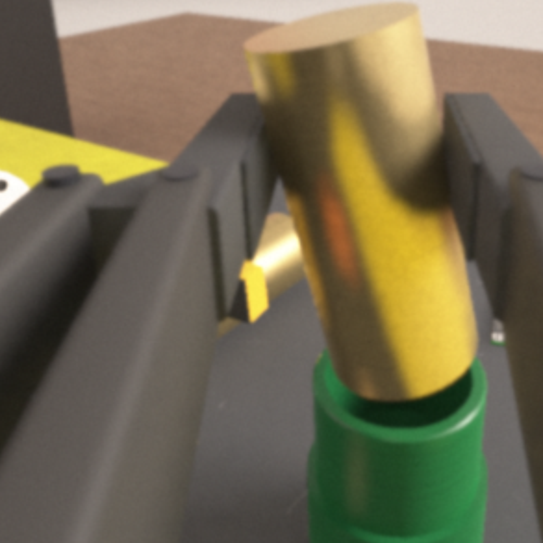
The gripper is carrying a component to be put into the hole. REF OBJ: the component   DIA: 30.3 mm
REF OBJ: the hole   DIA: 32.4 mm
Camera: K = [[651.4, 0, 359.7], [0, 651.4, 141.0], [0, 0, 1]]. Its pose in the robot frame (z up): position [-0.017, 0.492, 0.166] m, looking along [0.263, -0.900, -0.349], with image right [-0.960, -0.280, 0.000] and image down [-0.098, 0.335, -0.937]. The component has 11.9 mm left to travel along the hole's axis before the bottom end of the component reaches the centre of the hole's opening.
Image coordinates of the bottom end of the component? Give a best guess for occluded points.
(403, 345)
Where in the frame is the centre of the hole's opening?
(398, 373)
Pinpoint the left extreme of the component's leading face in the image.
(332, 353)
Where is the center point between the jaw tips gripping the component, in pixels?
(360, 133)
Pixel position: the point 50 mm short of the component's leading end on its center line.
(352, 119)
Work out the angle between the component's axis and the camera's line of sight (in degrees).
52.0°
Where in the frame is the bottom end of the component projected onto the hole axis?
(400, 328)
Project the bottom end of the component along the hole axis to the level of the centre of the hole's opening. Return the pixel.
(402, 391)
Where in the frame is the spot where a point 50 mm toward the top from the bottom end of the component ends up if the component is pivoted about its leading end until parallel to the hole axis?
(410, 113)
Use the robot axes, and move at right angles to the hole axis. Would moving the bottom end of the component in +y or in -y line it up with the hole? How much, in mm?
-y, 5 mm
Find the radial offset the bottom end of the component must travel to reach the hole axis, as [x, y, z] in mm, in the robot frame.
[2.0, -5.4, 0.0]
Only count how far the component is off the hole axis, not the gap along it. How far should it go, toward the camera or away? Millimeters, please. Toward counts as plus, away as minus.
-6 mm
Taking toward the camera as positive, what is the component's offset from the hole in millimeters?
6 mm
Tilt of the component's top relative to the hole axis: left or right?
left
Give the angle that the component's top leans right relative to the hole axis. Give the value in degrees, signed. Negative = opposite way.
-11.9
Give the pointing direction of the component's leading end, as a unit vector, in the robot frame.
[-0.20, -0.06, -0.98]
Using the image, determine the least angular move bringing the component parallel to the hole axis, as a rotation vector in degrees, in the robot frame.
[4, -11, 0]
